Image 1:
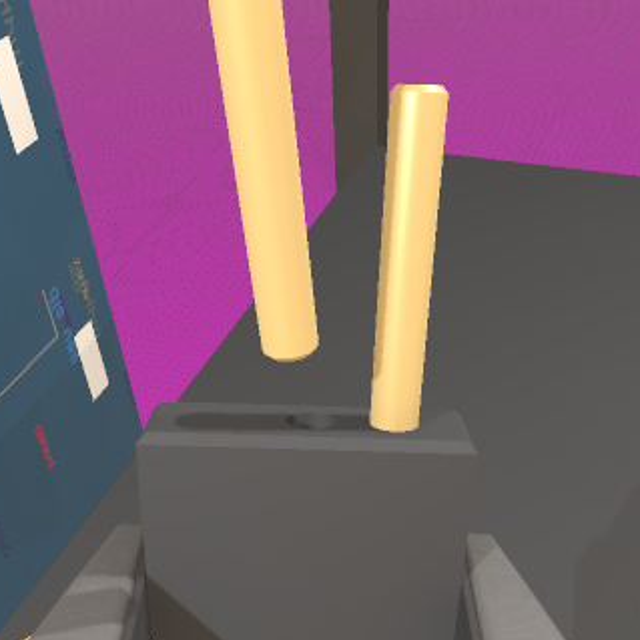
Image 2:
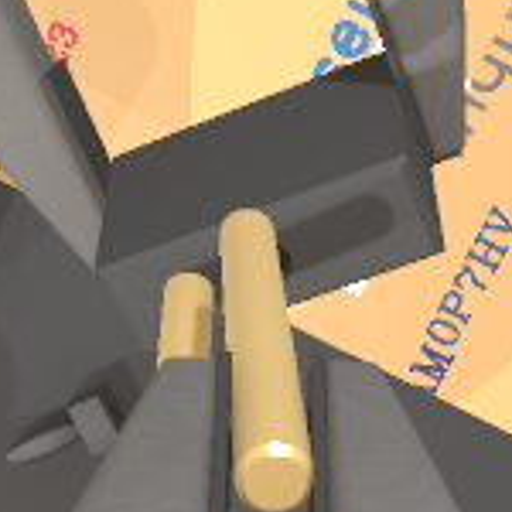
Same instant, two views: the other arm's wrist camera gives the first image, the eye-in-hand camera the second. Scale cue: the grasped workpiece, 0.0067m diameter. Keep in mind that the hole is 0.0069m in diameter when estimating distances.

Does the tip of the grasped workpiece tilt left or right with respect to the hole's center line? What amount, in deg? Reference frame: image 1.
right, 8°

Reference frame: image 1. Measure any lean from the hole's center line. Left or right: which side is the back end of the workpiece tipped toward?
Left

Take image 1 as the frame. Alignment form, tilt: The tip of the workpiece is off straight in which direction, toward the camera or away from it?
The tip is off straight by 11° away from the camera.

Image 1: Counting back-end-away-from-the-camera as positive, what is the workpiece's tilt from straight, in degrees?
-11 degrees

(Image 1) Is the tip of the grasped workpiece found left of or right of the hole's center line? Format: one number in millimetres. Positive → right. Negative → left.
-2.7

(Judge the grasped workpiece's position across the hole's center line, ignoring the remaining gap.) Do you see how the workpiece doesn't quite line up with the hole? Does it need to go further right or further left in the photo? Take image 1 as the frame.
It needs to go further right.

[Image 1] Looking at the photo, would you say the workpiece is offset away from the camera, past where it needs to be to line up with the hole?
No

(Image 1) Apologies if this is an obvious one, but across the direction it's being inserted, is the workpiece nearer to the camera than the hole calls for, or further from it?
nearer
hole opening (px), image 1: [310, 420]
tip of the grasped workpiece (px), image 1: [291, 351]
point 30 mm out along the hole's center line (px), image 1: [317, 177]
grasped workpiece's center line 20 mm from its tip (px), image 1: [266, 168]
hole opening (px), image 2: [266, 265]
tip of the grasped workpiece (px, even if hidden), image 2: [247, 233]
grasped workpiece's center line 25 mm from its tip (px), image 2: [255, 305]
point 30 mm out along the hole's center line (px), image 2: [266, 401]
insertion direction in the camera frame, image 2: [-0.02, -0.66, 0.75]
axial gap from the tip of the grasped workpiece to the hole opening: 12.4 mm
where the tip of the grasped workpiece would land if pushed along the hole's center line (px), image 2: [248, 184]
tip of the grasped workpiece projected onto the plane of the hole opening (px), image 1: [289, 451]

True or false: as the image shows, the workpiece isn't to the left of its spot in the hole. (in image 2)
False
